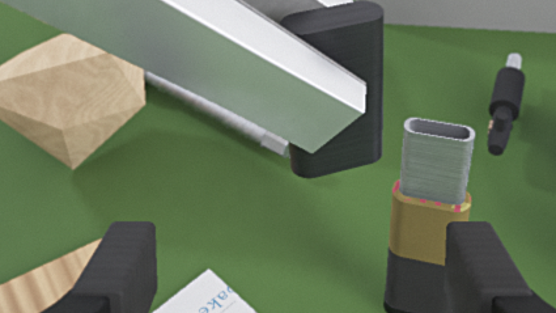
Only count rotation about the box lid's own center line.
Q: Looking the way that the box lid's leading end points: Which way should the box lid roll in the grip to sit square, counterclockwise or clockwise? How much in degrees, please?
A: Clockwise, 24°
